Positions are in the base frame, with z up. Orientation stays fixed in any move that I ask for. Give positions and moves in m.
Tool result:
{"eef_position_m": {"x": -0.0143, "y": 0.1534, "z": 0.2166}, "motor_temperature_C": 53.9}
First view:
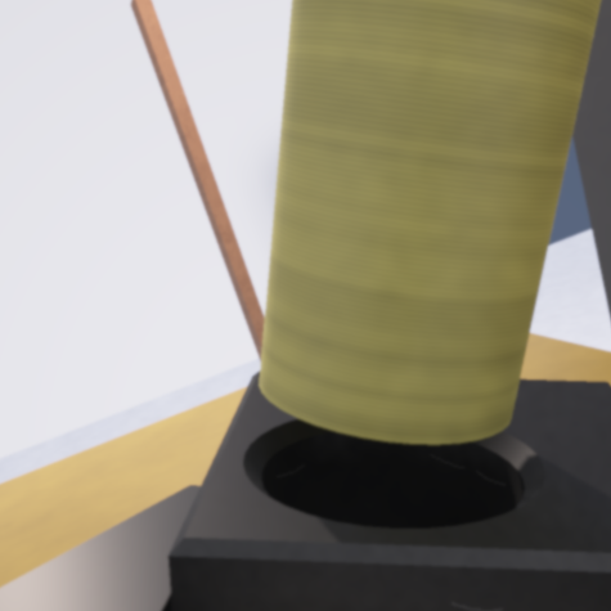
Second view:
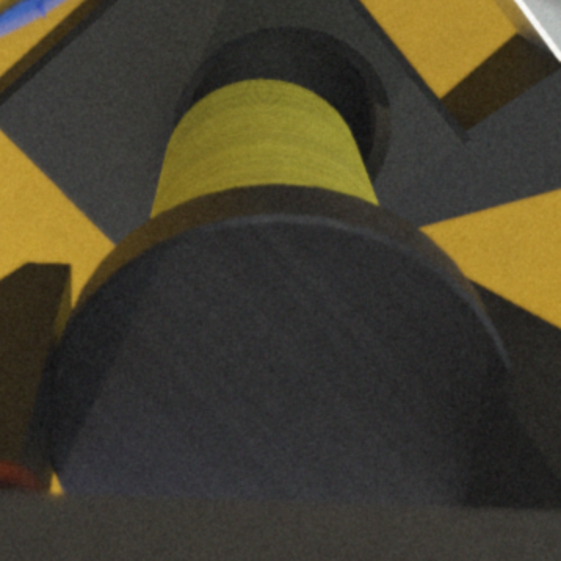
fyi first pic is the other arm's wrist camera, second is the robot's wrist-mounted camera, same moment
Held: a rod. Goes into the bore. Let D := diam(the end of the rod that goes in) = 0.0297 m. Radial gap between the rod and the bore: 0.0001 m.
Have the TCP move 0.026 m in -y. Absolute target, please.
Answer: {"x": -0.0143, "y": 0.1274, "z": 0.2166}
